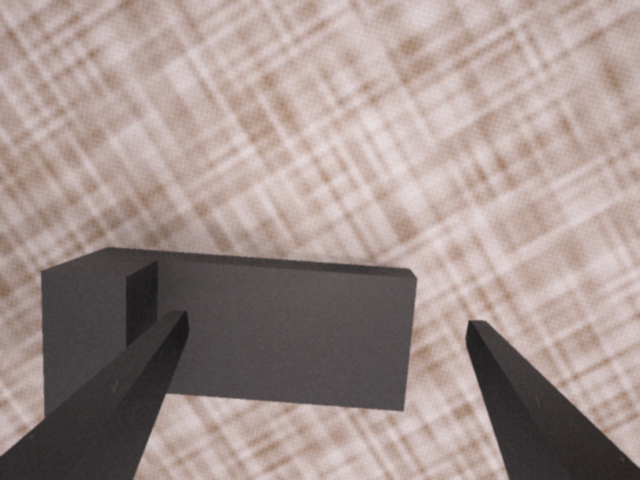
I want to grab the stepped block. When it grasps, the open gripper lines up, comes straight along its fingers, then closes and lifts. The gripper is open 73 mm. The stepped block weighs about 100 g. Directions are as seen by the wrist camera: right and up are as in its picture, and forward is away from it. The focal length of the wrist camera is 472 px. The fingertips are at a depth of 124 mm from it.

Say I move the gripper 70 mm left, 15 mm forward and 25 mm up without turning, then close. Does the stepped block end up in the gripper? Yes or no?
No

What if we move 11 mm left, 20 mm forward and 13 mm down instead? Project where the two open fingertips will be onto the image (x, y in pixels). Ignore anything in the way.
[170, 351] and [410, 359]

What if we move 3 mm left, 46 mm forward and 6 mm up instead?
[214, 281] and [417, 287]
